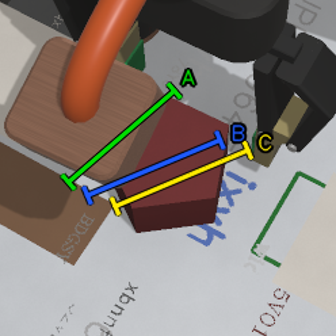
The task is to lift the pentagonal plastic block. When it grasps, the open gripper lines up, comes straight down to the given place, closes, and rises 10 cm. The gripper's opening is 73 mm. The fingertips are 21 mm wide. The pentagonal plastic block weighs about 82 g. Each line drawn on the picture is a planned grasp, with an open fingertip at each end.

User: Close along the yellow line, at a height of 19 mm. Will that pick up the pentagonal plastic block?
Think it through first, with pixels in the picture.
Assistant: Open fingertips: (115, 206) and (247, 150)
Way in: clear.
The fingers overlap it by 14 mm from their tips.
Width at the pads: 61 mm
Once gripped, the pads press on it about 20° from head-on.
Weight: about 82 g
Center of mass: (167, 165), 10 mm horizontally from the middle of where it's gripped
The pads can hold that.
Answer: Yes
